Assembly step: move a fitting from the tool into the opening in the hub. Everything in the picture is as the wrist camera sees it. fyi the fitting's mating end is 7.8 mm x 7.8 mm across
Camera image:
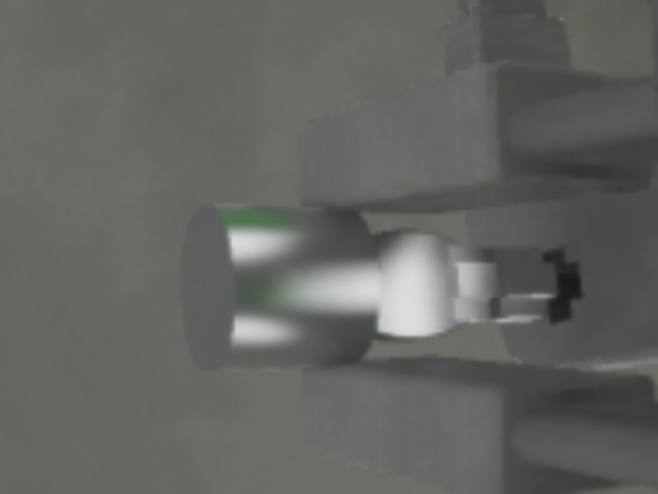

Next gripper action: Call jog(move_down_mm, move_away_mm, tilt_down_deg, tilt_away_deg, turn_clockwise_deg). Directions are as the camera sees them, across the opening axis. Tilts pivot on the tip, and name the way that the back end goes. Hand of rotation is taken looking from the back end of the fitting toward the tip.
jog(0.2, -0.1, 0, 0, 0)

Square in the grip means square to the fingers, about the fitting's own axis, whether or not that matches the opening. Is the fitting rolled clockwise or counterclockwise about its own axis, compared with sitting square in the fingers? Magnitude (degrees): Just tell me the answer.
9° counterclockwise

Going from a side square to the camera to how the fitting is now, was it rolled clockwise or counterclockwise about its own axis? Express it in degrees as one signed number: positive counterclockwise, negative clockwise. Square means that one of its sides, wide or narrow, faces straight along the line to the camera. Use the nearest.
9

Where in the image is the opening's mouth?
(556, 285)

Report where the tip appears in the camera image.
(535, 284)

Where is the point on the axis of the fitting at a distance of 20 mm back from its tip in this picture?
(381, 286)

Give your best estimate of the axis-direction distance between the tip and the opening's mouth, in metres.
0.0030

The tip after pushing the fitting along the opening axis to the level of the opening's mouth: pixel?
(556, 284)
